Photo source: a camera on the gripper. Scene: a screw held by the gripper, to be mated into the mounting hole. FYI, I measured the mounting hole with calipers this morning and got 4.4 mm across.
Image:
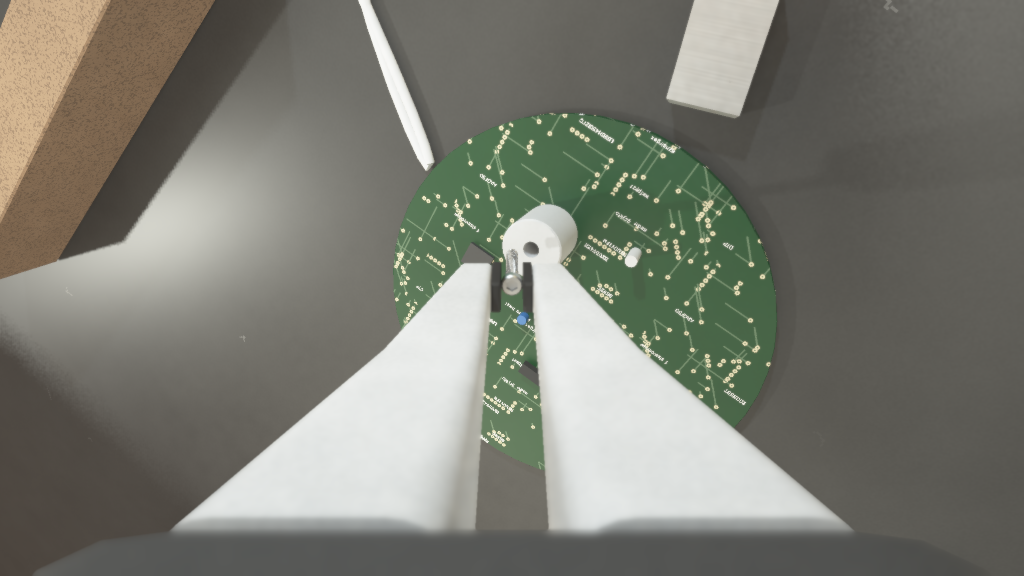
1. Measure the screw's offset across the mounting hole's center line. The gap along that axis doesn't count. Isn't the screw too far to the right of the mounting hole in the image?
No

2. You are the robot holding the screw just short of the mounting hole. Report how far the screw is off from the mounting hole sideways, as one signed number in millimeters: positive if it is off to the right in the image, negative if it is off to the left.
-3 mm

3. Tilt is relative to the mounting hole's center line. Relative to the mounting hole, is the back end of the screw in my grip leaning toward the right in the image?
Yes
